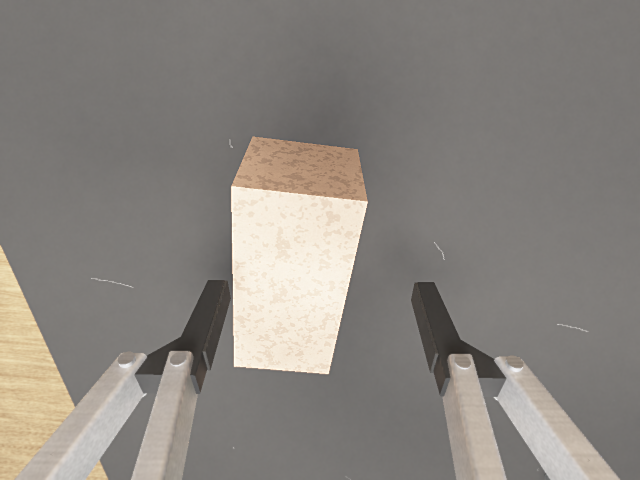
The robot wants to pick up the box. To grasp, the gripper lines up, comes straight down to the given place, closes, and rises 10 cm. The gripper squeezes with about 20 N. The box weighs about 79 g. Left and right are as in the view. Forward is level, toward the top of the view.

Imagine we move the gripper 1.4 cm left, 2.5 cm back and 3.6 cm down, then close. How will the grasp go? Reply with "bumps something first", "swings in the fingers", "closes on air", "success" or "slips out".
success

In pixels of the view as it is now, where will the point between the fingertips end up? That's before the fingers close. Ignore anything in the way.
[292, 276]

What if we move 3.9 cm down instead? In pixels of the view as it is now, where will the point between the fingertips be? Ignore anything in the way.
[321, 232]

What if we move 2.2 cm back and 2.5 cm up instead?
[320, 381]

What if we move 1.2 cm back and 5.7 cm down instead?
[321, 231]
